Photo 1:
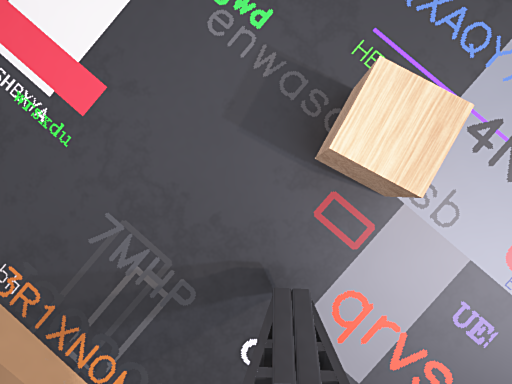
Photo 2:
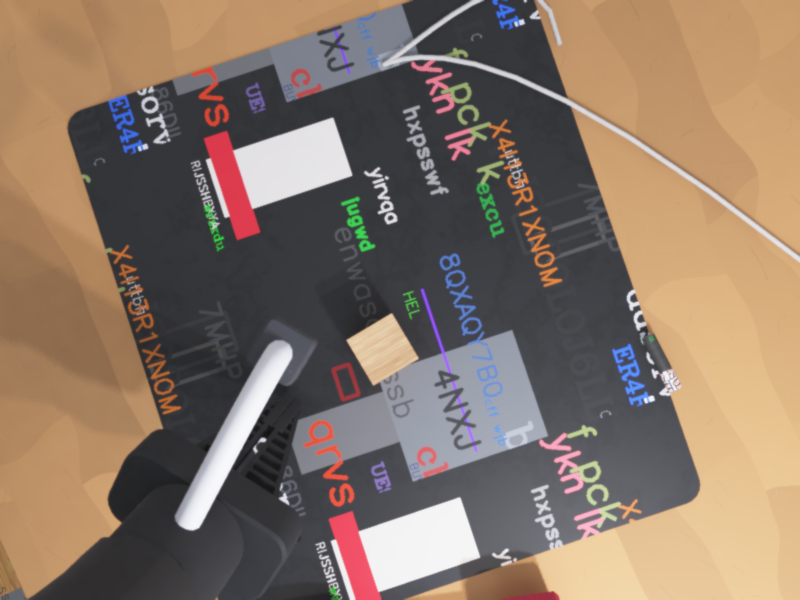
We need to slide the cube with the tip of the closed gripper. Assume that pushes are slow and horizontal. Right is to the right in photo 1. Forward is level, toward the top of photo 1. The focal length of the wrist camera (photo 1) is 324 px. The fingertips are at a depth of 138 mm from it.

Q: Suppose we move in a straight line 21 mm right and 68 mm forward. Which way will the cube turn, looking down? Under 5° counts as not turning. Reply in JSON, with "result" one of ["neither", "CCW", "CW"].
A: {"result": "CW"}

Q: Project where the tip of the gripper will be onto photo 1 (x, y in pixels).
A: (340, 139)

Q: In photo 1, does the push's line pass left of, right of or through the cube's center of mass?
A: Left of it

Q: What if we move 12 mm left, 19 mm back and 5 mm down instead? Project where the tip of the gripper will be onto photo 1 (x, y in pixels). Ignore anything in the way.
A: (262, 338)

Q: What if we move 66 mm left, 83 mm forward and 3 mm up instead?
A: (135, 104)

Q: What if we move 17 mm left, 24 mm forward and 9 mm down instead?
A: (252, 238)
